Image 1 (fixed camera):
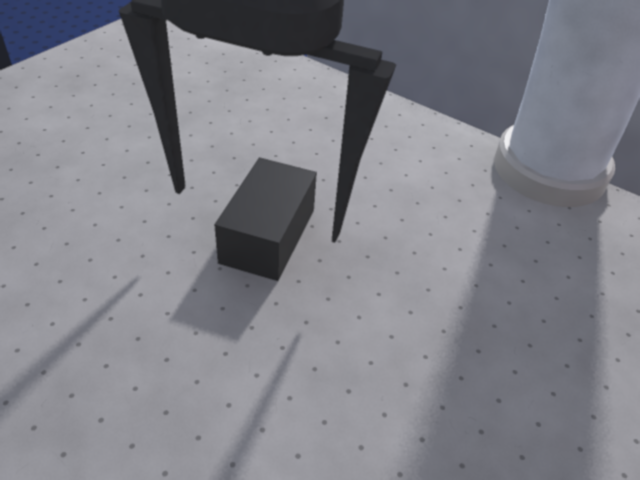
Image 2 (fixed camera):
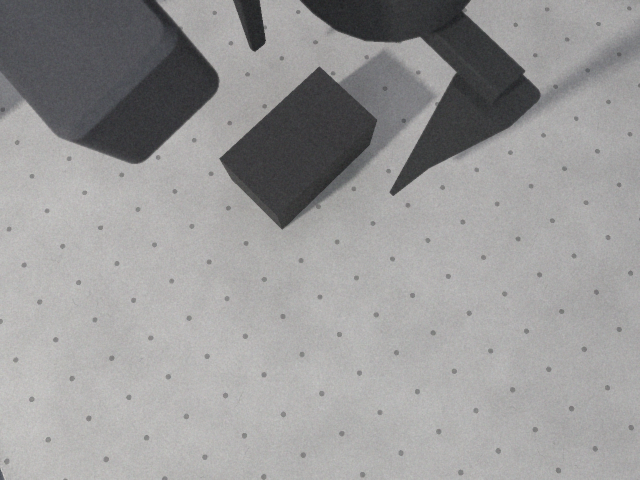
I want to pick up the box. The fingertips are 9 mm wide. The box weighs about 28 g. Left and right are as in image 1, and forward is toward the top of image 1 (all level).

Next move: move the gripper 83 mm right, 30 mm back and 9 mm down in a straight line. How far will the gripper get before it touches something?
About 33 mm
